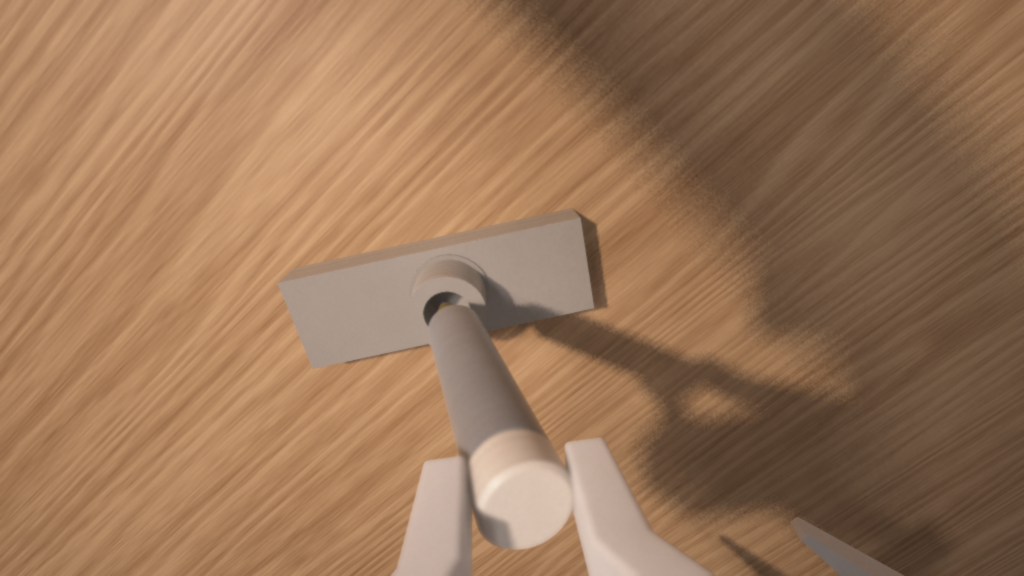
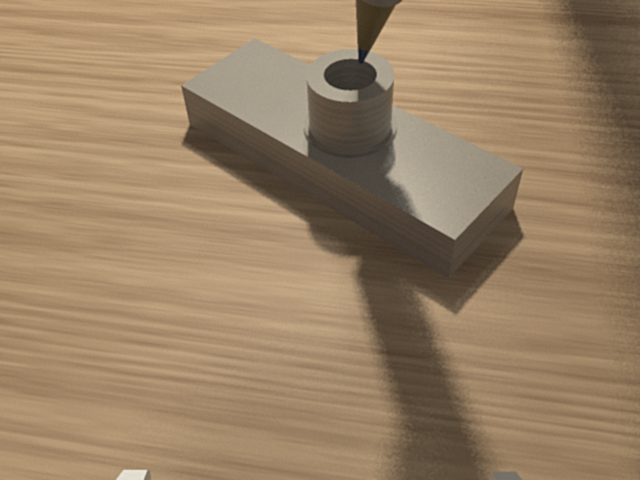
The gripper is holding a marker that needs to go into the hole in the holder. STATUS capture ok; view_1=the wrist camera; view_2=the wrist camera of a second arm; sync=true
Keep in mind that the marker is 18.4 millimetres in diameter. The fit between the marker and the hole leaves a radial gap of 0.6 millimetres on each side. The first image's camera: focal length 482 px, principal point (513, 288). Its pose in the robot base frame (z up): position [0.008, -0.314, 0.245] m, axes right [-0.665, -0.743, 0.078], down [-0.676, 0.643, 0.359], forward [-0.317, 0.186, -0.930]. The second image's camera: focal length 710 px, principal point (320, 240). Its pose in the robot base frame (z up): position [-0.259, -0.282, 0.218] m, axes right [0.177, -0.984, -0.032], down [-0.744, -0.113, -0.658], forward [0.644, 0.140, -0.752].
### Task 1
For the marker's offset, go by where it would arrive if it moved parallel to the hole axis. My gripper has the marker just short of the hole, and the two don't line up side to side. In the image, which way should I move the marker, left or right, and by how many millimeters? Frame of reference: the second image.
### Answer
Left, 4 mm

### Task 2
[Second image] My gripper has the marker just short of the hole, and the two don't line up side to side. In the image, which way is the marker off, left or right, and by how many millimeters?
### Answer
Right, 4 mm

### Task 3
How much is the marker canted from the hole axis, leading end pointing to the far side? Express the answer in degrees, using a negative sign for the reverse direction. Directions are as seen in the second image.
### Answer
5

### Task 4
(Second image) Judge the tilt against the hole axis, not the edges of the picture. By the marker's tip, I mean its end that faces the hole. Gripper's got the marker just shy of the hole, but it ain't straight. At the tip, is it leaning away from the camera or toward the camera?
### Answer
Away

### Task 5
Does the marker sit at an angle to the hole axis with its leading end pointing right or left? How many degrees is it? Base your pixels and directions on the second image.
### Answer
10 deg left

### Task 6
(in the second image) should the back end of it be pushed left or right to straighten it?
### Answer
left

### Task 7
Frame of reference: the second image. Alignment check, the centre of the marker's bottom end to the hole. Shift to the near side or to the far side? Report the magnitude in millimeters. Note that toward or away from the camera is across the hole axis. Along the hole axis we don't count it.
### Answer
5 mm to the near side

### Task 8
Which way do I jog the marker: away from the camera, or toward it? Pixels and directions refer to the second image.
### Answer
toward
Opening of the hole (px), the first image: (447, 313)
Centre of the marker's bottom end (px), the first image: (443, 302)
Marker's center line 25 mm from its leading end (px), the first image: (452, 323)
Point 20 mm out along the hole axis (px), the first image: (444, 335)
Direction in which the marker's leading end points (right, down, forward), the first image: [-0.26, -0.28, 0.93]
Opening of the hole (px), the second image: (350, 74)
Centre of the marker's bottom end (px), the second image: (360, 62)
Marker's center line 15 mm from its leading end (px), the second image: (368, 29)
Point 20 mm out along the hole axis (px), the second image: (350, 26)
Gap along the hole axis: 2 mm
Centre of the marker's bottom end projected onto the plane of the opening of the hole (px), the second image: (360, 66)
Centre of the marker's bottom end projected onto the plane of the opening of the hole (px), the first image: (444, 300)

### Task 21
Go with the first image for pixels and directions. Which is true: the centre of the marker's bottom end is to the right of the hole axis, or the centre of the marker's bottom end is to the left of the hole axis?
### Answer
Left

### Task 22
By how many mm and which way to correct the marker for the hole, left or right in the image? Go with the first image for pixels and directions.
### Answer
2 mm right
